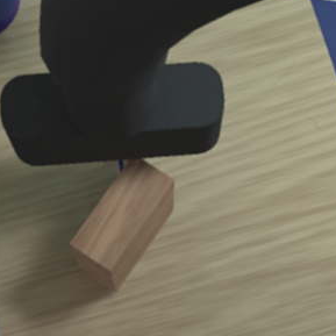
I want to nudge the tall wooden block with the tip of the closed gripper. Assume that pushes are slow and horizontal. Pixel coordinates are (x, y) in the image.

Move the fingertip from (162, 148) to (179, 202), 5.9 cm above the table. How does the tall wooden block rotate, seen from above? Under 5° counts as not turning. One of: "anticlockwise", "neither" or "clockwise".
clockwise
